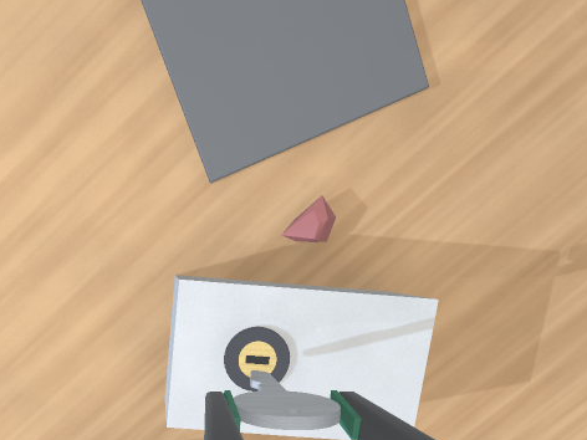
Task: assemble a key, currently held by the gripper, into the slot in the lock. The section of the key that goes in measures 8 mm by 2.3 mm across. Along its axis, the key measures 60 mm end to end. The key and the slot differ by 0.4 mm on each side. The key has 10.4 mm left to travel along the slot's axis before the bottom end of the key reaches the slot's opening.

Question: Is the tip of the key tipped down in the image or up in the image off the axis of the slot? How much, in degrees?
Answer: Down, 1 degree
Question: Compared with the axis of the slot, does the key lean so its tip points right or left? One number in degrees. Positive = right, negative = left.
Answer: +1
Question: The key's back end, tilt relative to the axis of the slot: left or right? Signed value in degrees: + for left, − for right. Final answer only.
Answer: +1
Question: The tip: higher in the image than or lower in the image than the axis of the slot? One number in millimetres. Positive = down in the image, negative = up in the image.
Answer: +2.9
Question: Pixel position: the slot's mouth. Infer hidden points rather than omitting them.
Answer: (257, 360)
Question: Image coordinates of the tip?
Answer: (254, 373)
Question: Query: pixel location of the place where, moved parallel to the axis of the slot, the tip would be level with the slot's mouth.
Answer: (249, 367)
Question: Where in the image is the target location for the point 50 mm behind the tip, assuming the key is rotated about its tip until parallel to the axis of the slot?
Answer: (290, 416)
